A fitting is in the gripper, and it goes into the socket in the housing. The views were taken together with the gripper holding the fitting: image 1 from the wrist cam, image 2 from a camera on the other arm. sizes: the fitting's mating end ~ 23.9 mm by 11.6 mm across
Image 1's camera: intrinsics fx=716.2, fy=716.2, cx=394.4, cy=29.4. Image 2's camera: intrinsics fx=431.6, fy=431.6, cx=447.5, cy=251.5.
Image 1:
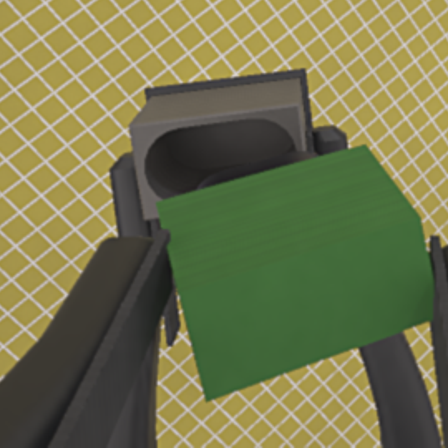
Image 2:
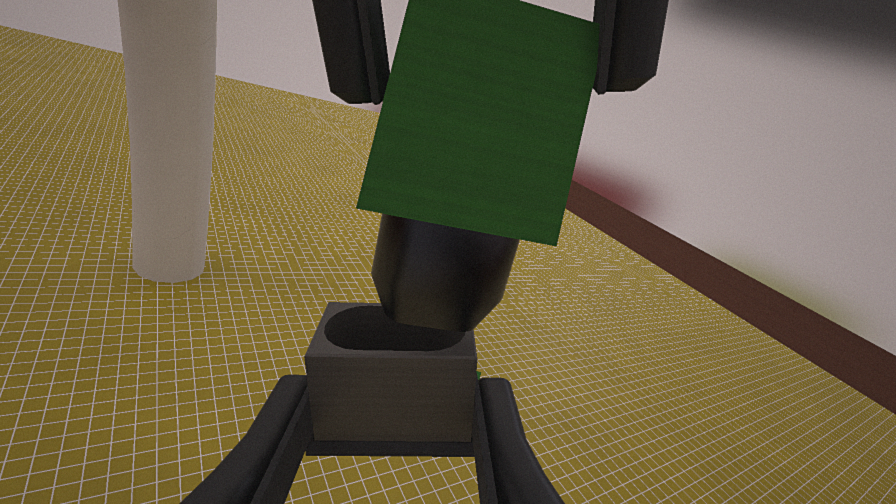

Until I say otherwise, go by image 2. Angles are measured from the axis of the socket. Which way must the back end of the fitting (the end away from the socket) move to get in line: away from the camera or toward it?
Toward it

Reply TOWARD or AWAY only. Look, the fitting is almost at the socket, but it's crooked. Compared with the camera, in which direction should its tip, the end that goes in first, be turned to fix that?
AWAY

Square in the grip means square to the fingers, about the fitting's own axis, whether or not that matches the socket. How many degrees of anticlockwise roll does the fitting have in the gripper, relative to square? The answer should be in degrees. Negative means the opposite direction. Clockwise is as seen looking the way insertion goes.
+14

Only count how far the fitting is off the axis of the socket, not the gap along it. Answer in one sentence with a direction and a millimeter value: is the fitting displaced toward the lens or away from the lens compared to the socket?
It is displaced 3.7 mm toward the lens.

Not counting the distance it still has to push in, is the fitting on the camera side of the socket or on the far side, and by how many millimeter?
On the camera side, 3.7 mm.

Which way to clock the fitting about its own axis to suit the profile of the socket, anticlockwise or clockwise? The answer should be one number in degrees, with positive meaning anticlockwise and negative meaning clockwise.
-5

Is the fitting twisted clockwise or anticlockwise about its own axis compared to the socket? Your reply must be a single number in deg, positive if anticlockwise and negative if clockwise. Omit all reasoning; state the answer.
+5

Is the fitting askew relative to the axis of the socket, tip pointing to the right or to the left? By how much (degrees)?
11° left

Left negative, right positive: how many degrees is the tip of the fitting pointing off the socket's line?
-11°
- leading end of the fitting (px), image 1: (259, 184)
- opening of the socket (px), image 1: (221, 162)
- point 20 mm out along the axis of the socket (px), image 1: (207, 207)
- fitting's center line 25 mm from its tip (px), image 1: (280, 229)
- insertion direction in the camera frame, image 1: [-0.13, -0.16, 0.98]
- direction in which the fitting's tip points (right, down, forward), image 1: [-0.30, -0.05, 0.95]
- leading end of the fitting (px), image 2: (430, 316)
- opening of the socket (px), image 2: (395, 326)
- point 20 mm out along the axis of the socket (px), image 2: (394, 230)
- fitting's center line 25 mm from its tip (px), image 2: (462, 183)
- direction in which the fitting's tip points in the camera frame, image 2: [-0.22, 0.92, 0.32]
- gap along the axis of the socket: 4.7 mm
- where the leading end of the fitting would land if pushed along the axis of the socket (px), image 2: (429, 337)
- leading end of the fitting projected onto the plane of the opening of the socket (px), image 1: (260, 175)

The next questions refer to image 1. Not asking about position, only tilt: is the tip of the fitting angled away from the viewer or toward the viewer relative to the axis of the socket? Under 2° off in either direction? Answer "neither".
away
